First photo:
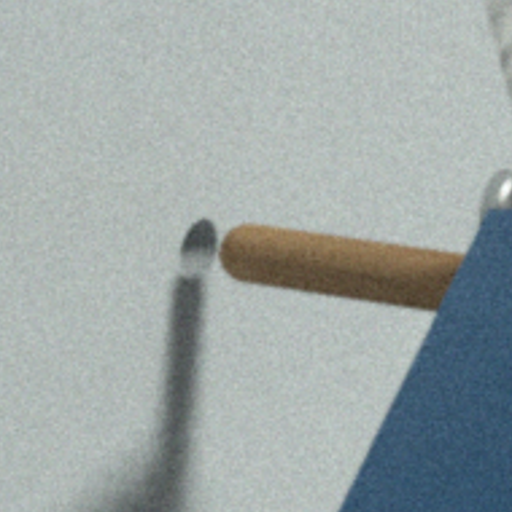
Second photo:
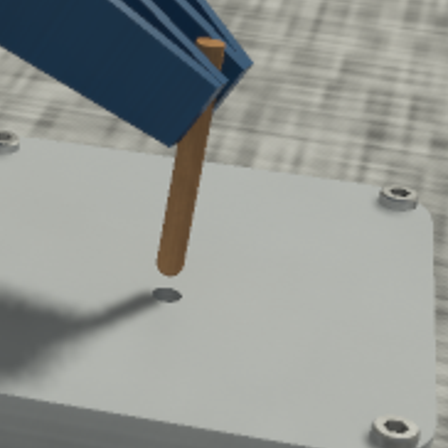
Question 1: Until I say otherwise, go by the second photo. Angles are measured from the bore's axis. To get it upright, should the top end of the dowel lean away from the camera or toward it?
toward
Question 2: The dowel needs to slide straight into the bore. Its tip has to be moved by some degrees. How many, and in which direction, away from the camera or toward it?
5 degrees, away from the camera.
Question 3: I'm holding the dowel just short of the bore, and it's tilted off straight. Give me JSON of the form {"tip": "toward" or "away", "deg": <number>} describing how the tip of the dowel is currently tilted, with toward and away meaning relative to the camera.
{"tip": "toward", "deg": 5}
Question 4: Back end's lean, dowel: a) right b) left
a
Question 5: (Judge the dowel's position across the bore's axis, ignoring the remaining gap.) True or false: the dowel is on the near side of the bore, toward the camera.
False
